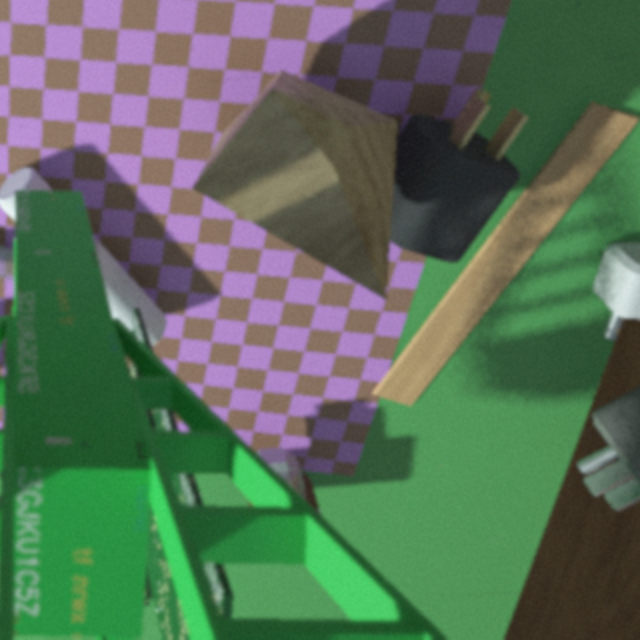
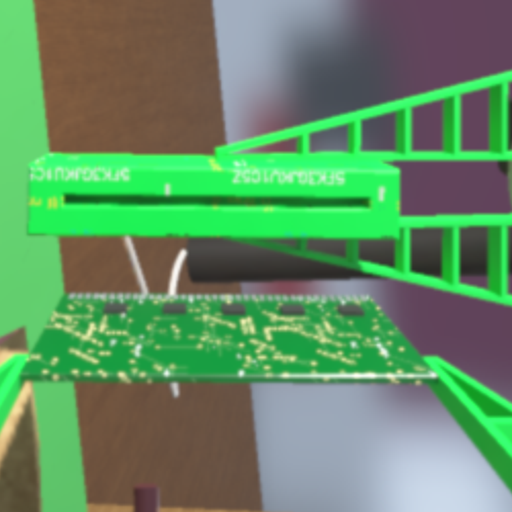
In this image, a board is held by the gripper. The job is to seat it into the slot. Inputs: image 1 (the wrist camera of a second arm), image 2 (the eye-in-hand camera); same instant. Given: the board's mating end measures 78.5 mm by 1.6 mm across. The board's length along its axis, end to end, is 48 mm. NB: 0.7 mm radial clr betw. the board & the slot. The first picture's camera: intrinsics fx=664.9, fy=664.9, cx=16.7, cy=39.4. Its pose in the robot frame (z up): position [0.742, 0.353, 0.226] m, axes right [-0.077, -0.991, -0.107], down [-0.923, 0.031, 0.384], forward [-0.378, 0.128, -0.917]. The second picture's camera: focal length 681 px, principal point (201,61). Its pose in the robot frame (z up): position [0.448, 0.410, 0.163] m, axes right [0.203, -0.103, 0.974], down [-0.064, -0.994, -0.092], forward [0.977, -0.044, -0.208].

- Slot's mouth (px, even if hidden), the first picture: (54,401)
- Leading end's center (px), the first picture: (169,410)
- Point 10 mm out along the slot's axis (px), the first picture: (53,443)
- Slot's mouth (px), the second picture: (217,202)
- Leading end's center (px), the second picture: (217,297)
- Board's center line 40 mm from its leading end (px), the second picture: (227,362)
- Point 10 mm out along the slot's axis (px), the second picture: (219,209)
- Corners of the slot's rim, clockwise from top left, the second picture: (64,194), (368,198), (368,209), (64,206)
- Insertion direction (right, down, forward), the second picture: [-0.03, 0.03, 1.00]
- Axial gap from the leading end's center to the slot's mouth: 2 mm
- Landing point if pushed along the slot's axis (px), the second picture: (217,295)
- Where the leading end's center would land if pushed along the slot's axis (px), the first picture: (170,404)
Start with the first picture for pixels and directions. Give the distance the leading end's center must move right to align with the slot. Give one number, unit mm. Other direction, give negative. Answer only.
-24
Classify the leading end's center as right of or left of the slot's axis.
Right
